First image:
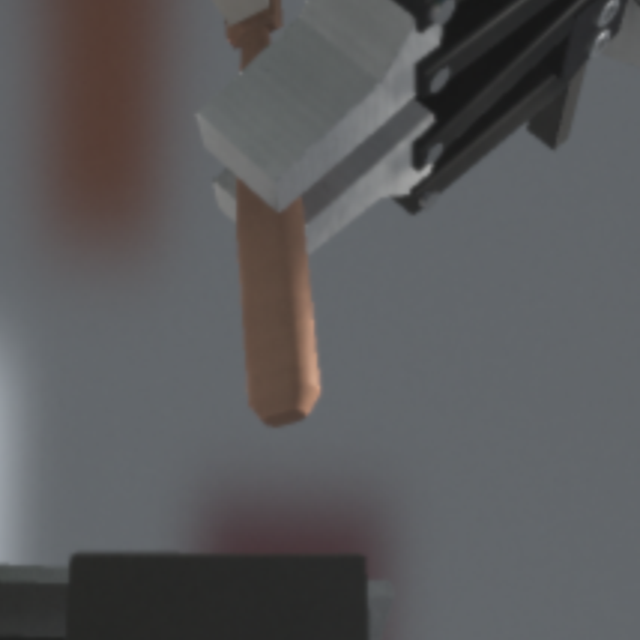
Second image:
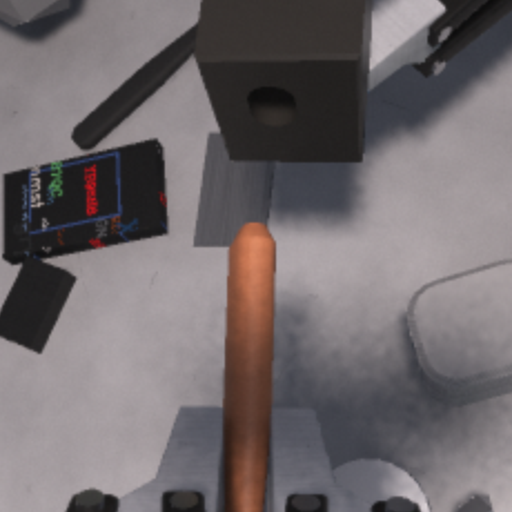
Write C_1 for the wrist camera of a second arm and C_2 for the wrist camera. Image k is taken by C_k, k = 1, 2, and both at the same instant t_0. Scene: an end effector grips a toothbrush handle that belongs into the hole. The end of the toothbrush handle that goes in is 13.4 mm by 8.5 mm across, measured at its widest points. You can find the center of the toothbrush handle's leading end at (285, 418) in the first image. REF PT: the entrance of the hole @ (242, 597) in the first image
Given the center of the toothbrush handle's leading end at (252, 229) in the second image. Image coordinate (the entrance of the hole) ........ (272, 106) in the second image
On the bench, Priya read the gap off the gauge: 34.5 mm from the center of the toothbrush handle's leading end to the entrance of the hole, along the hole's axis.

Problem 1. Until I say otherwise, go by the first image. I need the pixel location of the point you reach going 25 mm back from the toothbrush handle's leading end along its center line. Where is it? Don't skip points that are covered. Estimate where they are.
(275, 296)
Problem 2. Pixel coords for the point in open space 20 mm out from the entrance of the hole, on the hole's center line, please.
(242, 490)
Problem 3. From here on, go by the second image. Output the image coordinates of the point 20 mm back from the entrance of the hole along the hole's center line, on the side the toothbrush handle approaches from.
(264, 184)
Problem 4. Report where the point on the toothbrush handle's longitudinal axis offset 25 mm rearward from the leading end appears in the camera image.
(249, 343)
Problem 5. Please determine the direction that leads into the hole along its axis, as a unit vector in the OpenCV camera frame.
[0.10, -0.97, 0.22]
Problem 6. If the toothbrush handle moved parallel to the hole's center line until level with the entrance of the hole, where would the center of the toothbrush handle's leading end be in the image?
(267, 87)
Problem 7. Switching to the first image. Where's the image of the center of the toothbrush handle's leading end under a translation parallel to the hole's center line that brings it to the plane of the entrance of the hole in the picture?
(288, 598)
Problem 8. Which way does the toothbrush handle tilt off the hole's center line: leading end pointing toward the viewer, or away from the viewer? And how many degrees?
3° away
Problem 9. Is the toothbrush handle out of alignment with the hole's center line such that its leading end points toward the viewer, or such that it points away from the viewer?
Away
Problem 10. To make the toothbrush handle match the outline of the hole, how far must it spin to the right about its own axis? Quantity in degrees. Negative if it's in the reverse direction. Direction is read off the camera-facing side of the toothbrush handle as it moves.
28
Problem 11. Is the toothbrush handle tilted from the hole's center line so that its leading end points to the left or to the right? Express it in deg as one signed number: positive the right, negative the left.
3
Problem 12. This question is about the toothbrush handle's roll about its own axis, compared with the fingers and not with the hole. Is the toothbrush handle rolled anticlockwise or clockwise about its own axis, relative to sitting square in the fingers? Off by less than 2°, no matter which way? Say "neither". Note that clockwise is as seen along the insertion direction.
Clockwise
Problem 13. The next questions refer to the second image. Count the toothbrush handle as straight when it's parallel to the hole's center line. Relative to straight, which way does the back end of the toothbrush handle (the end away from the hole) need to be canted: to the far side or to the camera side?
Camera side
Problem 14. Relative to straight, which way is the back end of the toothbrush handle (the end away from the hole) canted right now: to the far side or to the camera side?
Far side
